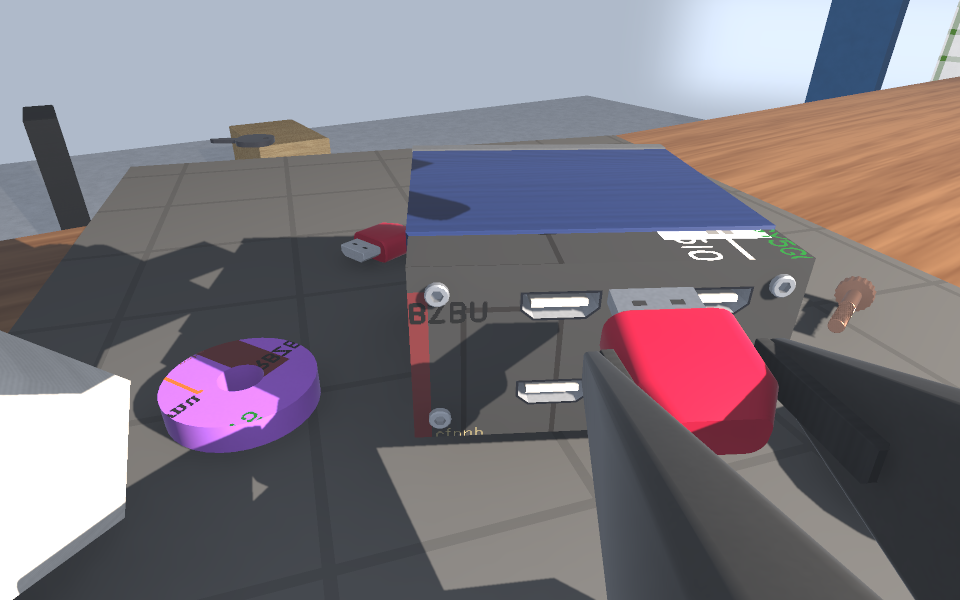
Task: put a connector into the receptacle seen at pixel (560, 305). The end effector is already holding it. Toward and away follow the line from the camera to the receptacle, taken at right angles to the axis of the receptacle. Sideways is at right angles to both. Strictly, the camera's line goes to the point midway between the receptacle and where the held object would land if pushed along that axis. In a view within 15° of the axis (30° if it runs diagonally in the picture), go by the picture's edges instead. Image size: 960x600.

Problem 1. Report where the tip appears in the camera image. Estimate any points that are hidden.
x=648, y=298

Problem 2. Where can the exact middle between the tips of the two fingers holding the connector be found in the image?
x=681, y=358

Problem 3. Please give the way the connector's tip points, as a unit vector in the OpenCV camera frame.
[-0.05, -0.59, 0.81]

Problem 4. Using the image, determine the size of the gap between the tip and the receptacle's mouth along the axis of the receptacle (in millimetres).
13.1 mm

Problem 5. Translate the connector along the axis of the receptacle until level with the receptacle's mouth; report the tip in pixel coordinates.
x=624, y=264

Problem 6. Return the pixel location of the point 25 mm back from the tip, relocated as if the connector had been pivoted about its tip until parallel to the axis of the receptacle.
x=713, y=390

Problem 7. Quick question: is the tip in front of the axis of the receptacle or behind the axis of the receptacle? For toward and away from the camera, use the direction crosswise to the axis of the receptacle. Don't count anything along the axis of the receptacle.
In front

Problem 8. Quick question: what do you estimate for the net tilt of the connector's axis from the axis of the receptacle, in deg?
8 degrees
